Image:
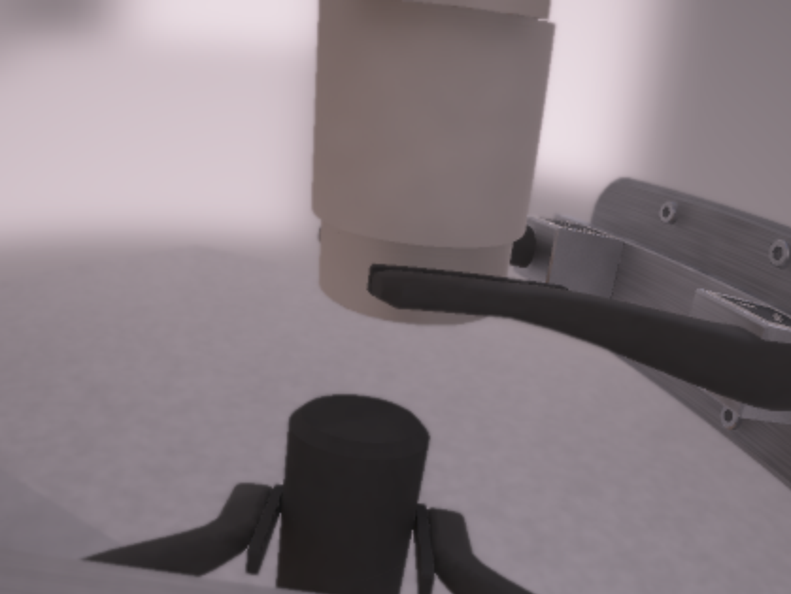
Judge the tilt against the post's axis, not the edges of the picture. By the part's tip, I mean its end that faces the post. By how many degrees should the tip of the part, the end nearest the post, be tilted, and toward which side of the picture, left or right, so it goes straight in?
2° to the left
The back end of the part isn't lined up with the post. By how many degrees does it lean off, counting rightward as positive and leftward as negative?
-2°
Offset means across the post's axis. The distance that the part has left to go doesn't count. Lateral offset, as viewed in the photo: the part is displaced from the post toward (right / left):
Right
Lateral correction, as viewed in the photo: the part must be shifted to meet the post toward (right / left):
Left
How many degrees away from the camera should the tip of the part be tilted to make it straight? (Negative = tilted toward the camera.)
-10°
